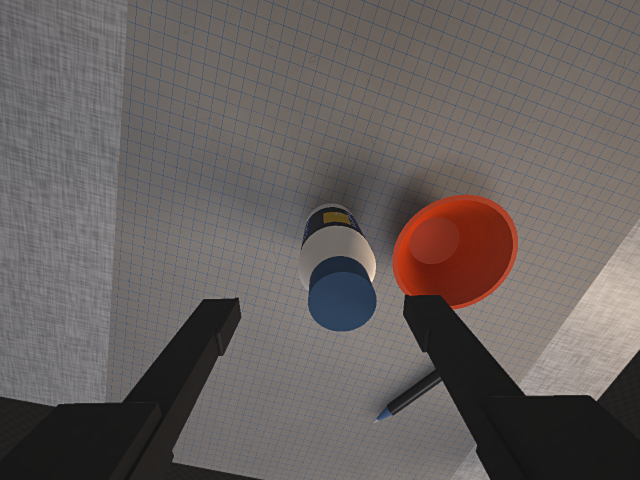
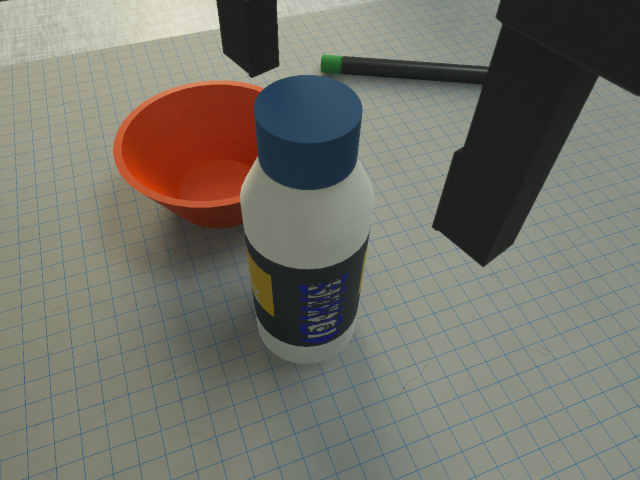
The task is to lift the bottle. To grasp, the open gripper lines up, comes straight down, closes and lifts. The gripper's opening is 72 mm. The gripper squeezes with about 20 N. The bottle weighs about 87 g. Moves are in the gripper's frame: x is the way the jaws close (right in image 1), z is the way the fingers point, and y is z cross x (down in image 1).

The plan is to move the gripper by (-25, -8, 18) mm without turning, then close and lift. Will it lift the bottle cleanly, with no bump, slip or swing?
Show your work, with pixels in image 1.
Open fingertips: (198, 274) and (343, 271)
Their height above the table: 84 mm
Way in: a finger hits the bottle at (350, 295).
Answer: No.
